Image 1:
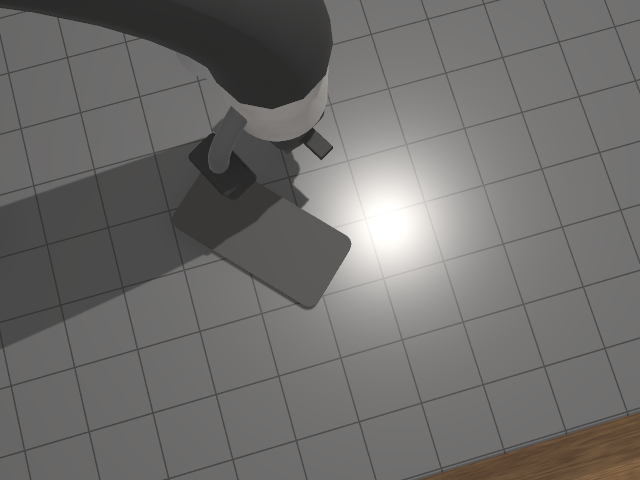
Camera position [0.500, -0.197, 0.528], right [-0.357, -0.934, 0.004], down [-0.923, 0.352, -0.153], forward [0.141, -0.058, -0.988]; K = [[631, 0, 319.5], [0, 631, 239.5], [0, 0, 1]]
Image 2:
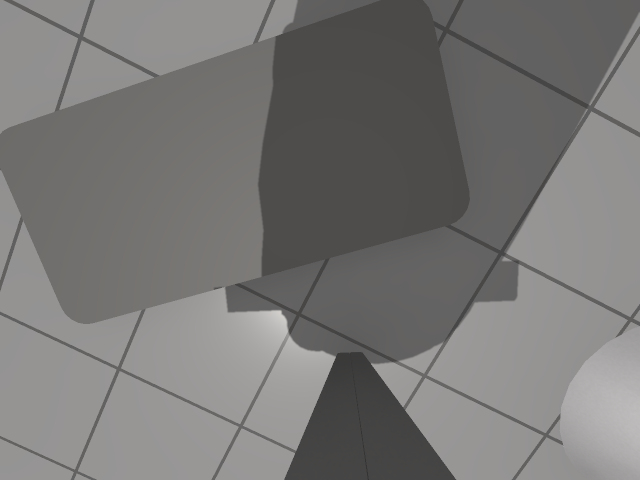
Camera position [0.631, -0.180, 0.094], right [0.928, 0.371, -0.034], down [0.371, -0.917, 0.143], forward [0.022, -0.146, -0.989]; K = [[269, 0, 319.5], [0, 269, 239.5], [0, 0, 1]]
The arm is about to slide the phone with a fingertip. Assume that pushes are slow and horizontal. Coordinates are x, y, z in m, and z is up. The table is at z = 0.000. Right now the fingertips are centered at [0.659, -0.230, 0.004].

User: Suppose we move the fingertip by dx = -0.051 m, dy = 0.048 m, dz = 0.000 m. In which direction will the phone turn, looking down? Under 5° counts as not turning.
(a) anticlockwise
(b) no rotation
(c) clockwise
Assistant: a
